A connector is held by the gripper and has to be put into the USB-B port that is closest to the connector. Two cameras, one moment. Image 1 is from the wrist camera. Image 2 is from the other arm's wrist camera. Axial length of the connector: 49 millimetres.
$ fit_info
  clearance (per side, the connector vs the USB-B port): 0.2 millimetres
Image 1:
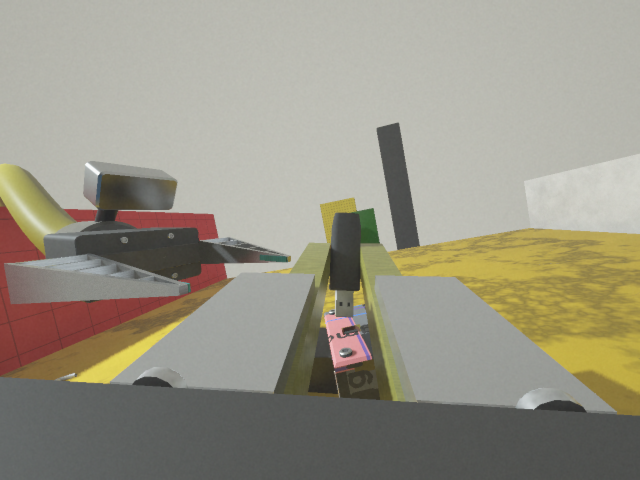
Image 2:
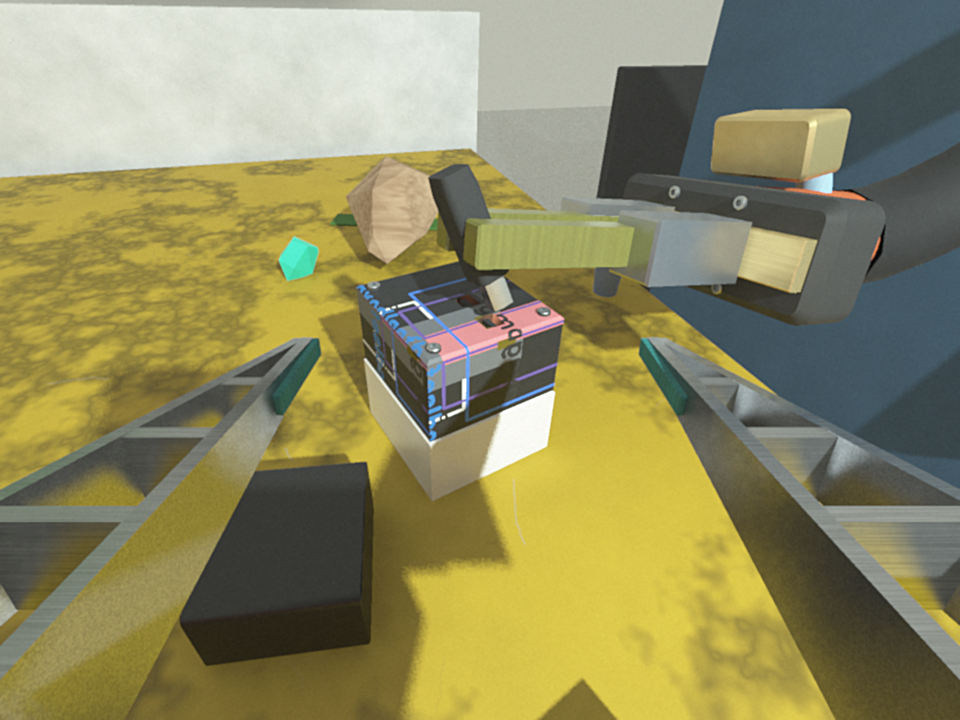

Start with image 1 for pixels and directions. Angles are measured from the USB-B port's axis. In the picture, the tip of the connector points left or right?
left
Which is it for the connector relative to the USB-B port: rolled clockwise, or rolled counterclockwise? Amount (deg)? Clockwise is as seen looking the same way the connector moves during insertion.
Counterclockwise, 0.5°
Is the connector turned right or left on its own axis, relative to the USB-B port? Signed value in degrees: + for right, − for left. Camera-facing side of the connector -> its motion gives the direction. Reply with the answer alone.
0.5
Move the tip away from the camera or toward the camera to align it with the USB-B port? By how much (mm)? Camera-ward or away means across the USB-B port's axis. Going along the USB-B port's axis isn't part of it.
Away, 1.9 mm
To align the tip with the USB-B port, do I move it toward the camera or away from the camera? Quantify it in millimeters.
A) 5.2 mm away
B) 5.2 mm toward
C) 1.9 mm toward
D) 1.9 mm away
D
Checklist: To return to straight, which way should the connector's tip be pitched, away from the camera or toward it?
The tip should be pitched 18.0° away from the camera.
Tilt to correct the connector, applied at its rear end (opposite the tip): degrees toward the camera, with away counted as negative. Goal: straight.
18.0°
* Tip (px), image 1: (343, 316)
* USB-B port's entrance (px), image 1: (350, 329)
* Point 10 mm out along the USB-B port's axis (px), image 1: (346, 309)
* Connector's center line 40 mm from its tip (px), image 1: (345, 233)
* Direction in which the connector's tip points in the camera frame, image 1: [-0.05, 0.97, -0.24]
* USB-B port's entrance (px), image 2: (490, 321)
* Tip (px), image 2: (499, 305)
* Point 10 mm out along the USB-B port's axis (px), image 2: (491, 297)
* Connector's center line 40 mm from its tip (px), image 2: (458, 199)
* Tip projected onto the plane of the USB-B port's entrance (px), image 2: (498, 322)
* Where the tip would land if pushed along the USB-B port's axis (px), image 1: (346, 332)
